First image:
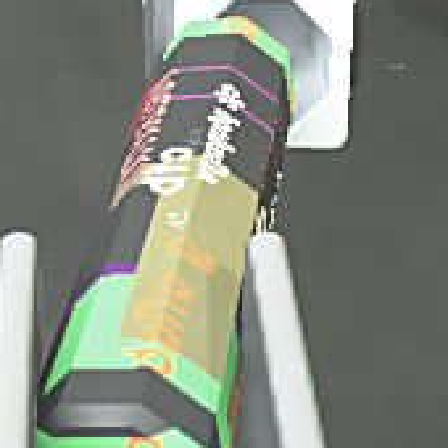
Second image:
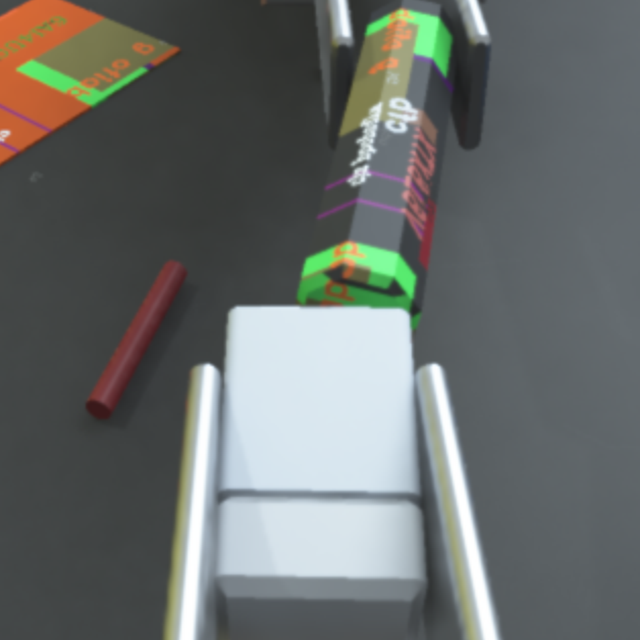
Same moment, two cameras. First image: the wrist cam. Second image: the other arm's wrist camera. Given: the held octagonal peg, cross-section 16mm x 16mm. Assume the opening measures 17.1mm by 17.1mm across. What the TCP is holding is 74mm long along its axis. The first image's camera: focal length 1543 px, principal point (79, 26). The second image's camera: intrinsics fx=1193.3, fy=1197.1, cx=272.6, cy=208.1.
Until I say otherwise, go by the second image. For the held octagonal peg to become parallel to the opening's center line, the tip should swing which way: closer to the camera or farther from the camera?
Farther
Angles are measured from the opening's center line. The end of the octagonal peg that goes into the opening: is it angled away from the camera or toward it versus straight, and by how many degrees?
Toward the camera, 9.5°
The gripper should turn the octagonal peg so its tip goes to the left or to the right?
So the tip goes to the right.
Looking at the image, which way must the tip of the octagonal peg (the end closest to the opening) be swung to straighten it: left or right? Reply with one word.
right
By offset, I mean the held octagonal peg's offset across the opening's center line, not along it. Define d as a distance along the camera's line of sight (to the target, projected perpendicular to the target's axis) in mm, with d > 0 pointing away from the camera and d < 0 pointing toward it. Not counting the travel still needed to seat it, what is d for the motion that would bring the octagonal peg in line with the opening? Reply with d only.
0.7
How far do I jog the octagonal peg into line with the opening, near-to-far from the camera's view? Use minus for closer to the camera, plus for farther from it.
+0.7 mm
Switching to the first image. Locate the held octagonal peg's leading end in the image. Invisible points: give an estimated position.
(226, 73)
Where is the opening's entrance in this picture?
(262, 66)
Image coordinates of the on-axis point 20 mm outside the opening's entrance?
(275, 121)
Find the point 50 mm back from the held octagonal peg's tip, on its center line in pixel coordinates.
(161, 315)
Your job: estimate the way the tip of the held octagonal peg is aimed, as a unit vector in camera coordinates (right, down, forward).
[0.21, -0.43, 0.88]
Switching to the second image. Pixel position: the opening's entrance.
(317, 359)
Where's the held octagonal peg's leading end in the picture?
(354, 320)
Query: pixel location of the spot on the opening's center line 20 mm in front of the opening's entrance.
(317, 240)
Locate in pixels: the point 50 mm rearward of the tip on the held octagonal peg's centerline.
(397, 110)
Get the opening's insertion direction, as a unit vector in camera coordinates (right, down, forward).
[-0.03, 0.73, -0.68]
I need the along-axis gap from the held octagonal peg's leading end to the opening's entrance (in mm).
5.5 mm
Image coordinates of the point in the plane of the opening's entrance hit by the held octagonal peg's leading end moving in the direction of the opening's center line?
(355, 355)
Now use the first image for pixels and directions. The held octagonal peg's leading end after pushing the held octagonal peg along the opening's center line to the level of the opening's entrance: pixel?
(224, 59)
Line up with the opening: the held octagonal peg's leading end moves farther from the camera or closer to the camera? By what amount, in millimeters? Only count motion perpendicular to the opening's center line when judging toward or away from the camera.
Farther, 1.8 mm
